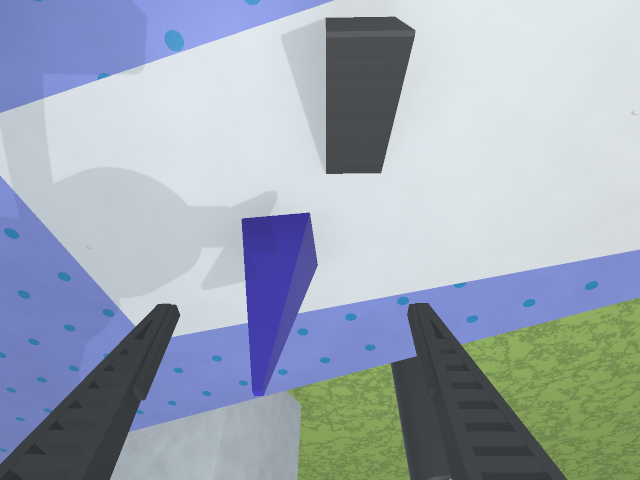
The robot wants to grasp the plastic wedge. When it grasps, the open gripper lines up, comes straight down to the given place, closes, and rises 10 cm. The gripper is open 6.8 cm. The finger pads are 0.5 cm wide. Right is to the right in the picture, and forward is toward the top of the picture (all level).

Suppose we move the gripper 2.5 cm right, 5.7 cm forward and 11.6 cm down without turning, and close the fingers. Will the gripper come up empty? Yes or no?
No

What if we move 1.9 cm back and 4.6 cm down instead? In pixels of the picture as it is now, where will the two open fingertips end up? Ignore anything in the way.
[223, 259] and [381, 258]

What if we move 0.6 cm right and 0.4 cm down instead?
[204, 299] and [426, 299]
